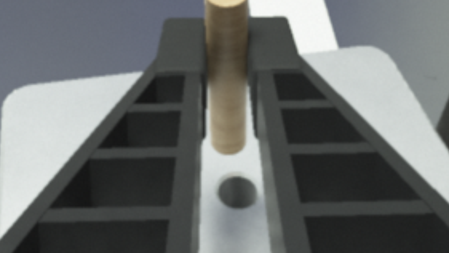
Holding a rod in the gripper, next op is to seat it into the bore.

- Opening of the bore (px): [237, 189]
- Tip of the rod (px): [228, 139]
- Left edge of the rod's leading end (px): [210, 138]
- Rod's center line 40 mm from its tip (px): [226, 8]
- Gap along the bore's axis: 18.5 mm
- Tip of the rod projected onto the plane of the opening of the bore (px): [225, 196]

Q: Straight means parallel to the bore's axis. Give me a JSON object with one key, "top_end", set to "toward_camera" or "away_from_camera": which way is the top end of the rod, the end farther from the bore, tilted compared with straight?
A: {"top_end": "toward_camera"}

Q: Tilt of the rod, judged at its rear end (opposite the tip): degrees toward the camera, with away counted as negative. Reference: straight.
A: 7.1°

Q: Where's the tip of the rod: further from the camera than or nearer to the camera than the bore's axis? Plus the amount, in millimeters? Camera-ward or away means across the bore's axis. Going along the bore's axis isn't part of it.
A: Nearer, 2.2 mm

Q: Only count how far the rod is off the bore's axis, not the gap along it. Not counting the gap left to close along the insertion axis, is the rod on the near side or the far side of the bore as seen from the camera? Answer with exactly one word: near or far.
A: near

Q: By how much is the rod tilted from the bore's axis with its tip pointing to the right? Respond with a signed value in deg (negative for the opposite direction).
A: 2.2

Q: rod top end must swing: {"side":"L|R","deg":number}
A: {"side":"R","deg":2.2}
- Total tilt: 7.5 deg
